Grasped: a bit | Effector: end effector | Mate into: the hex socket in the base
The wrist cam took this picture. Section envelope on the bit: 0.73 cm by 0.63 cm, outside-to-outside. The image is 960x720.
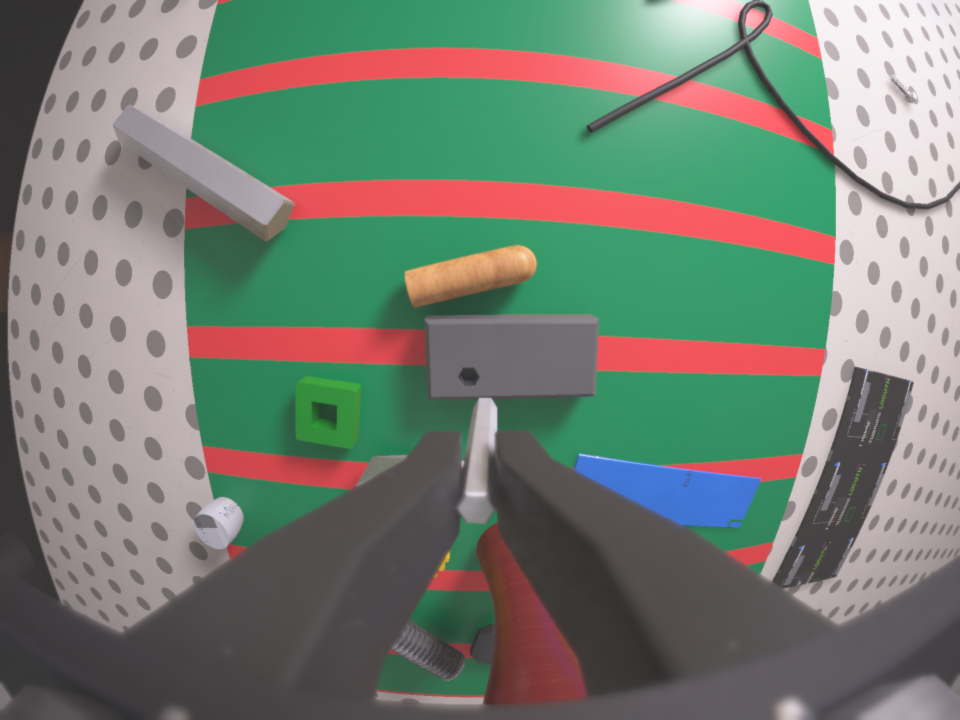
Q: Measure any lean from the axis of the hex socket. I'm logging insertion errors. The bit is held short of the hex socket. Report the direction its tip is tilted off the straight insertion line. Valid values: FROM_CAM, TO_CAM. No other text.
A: FROM_CAM
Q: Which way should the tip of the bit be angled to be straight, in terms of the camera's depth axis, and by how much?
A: Toward the camera, 2.7°
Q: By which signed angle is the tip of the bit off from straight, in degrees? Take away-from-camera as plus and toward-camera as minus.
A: +2.7°
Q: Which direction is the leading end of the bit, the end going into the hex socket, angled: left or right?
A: right
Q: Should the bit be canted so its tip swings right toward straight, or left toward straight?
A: Left
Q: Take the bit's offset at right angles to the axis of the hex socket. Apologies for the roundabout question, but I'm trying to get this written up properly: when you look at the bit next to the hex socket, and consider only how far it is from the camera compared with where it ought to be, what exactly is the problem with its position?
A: It's too far from the camera
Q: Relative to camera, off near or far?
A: Far
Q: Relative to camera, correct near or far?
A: Near
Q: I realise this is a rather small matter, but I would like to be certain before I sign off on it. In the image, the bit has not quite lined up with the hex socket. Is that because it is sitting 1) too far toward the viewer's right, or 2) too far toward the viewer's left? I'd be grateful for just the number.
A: 1
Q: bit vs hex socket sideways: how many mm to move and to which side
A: 5.2 mm, left
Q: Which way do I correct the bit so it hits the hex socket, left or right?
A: left
